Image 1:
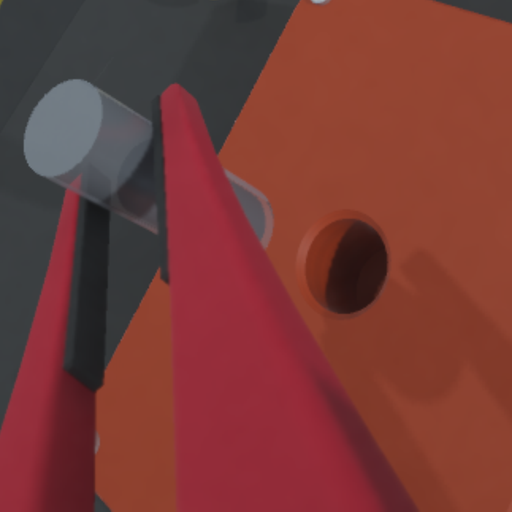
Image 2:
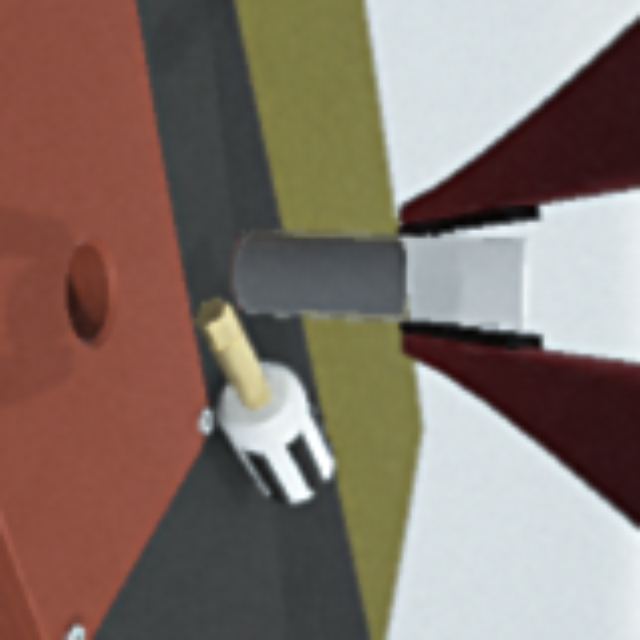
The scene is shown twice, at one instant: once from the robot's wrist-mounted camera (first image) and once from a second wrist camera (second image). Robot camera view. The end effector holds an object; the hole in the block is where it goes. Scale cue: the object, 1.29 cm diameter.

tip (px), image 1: x=240, y=228
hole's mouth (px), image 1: x=341, y=263
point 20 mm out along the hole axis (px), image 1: x=276, y=230
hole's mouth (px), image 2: x=93, y=292
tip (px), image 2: x=244, y=270
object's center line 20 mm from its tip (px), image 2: x=372, y=276
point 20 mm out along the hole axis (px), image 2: x=209, y=291
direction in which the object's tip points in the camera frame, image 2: [-0.96, -0.04, 0.28]
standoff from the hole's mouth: 25.4 mm
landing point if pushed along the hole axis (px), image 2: x=96, y=273
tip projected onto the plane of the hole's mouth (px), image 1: x=326, y=270

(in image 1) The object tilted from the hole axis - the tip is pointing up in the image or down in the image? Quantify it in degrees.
down, 2°

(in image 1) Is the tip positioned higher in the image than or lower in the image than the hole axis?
lower

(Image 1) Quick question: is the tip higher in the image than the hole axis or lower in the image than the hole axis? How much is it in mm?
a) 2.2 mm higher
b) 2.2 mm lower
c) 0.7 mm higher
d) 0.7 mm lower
b

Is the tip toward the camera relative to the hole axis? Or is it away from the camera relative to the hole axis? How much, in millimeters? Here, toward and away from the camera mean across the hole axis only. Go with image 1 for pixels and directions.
away, 2.3 mm

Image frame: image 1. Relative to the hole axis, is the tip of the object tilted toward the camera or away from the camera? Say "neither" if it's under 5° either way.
neither

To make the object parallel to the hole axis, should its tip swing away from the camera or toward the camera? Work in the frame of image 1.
toward
